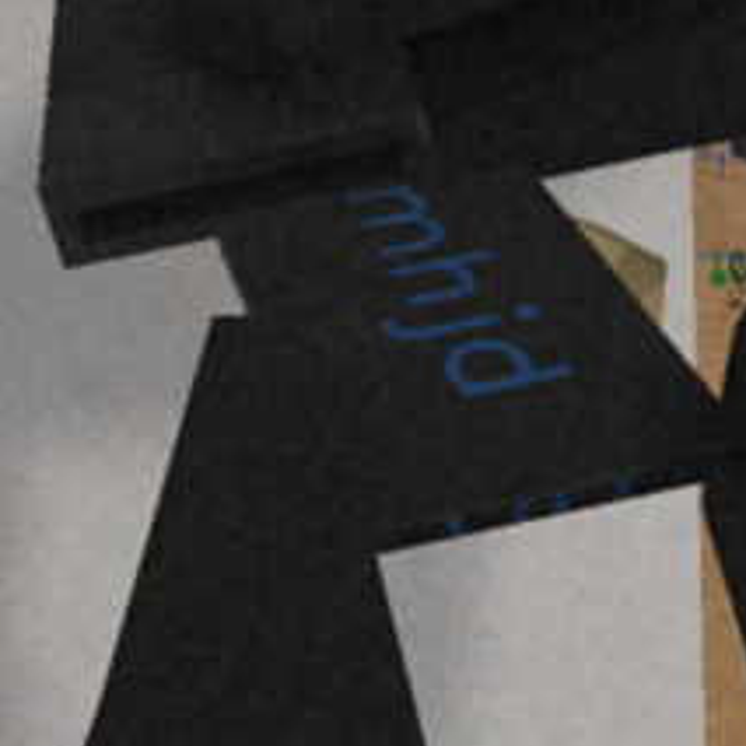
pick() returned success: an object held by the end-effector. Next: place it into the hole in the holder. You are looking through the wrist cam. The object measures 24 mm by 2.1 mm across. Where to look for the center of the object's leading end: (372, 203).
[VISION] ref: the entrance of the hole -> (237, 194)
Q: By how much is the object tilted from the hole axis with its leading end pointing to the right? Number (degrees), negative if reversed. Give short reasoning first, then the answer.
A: Leading end at (372, 203)
30 mm back along its center line: (543, 480)
If it were straight, that would be at (444, 496)
The difference has a component of 101.3 px to the right
At about 17.62 px/mm, that's 101.3 / 17.62 = 5.7 mm
Its rear end leans asin(5.7 / 30) = 11° that way, so its leading end points to the left
So: -11
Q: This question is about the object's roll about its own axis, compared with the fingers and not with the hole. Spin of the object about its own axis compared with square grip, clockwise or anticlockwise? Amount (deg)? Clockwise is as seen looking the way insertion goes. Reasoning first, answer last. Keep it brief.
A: Across its leading end, its midline runs from (216, 234) to (525, 173)
Square in the fingers, that would run from (216, 224) to (524, 183)
So it's rolled about 4° anticlockwise
So: 4 degrees anticlockwise
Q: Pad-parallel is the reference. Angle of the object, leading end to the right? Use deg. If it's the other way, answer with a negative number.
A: -11
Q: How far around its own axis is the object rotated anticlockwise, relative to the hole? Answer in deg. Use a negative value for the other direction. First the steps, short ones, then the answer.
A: Across its leading end, its midline runs from (216, 234) to (525, 173)
Matched to the hole, that would run from (220, 254) to (524, 153)
So it's rolled about 9° clockwise
So: -9
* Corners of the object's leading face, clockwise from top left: (215, 222), (525, 161), (524, 185), (217, 245)
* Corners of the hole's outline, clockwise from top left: (73, 211), (397, 142), (404, 177), (84, 244)
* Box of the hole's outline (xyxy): [73, 142, 404, 244]
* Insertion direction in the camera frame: [0.01, -0.50, 0.87]
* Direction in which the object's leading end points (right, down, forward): [-0.18, -0.47, 0.86]
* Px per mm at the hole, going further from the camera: 10.9
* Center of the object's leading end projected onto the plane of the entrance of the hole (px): (368, 185)
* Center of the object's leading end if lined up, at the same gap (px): (239, 212)
